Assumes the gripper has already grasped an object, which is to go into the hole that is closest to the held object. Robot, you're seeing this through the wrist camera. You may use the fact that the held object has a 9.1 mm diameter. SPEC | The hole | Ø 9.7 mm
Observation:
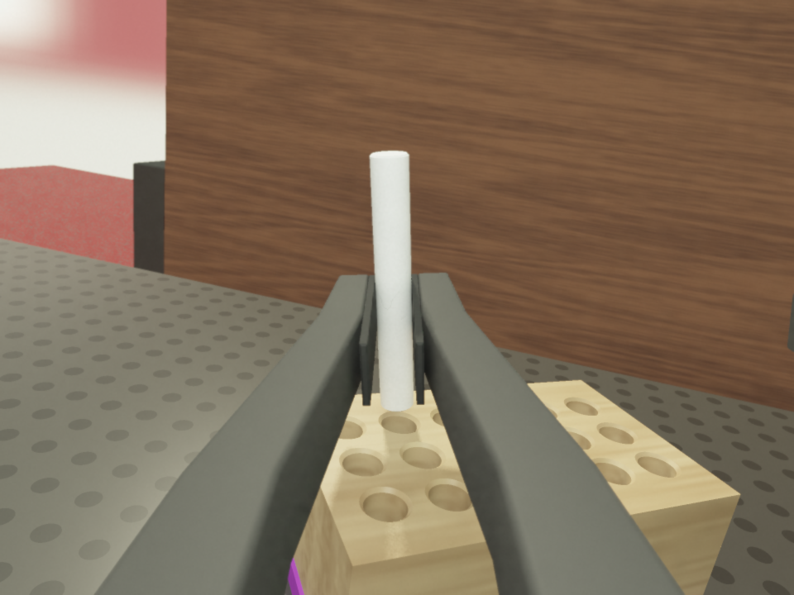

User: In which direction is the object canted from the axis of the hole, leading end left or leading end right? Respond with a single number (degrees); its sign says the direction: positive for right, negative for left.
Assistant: +9
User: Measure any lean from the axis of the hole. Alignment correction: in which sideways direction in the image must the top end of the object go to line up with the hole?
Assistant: Right
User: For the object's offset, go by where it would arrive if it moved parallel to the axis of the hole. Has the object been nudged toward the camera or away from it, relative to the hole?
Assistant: Away from it
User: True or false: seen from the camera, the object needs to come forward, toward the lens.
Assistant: True
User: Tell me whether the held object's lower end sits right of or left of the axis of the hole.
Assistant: left
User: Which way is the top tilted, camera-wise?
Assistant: Toward the camera.
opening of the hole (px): (399, 422)
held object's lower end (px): (397, 403)
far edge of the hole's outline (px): (400, 413)
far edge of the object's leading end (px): (398, 396)
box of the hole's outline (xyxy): [381, 413, 417, 432]
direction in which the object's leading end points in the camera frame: [0.03, 0.93, 0.36]
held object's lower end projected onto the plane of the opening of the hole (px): (395, 413)
